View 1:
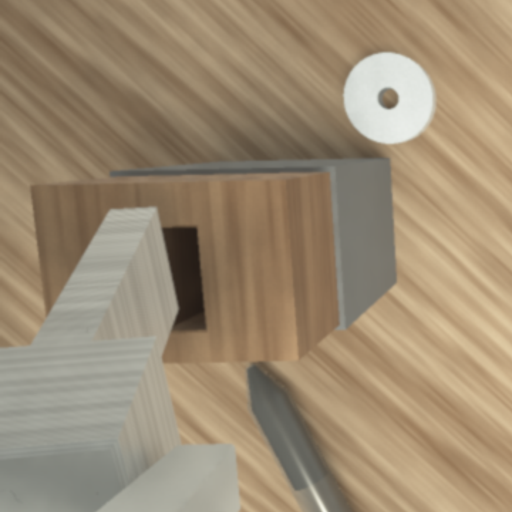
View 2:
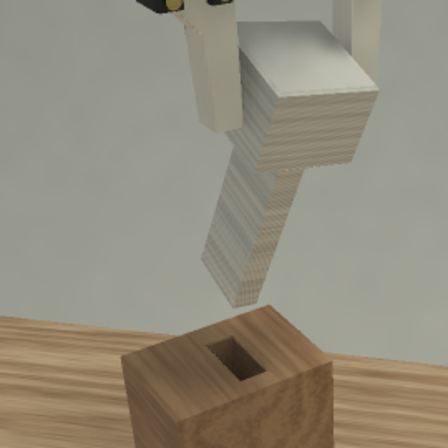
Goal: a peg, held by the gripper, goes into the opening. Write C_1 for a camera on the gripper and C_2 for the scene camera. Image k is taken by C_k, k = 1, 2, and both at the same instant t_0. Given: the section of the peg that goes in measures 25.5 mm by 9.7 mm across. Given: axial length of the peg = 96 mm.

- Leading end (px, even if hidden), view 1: (145, 259)
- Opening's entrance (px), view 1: (179, 279)
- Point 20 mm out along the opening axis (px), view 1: (147, 292)
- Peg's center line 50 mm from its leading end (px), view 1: (90, 380)
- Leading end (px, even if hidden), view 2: (227, 282)
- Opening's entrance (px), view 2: (235, 357)
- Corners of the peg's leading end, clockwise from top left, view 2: (202, 261), (222, 258), (253, 304), (233, 308)
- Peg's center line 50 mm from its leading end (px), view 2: (262, 175)
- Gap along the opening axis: 26.8 mm
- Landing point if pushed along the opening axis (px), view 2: (233, 343)
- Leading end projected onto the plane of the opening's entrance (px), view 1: (190, 245)

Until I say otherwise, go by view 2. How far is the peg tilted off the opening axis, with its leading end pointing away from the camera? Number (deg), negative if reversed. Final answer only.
13.4

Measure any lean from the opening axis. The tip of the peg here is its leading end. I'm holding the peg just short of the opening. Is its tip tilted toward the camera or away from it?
Away from the camera.

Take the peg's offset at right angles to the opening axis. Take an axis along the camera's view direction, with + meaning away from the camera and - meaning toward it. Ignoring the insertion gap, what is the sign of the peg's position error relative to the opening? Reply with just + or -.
+

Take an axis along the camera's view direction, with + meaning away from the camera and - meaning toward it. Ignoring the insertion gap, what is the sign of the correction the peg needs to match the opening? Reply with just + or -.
-

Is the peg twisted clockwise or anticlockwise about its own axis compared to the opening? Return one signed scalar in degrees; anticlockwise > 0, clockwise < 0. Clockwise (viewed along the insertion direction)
0.0

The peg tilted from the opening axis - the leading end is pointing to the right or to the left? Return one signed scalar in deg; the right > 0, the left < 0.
-16.4

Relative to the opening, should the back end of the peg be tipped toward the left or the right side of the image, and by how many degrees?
Toward the left side, 16.4 degrees

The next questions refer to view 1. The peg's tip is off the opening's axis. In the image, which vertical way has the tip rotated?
Up

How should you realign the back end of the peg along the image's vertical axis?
Tilt it up

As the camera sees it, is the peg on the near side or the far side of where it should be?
the near side

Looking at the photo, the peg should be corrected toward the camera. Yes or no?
No
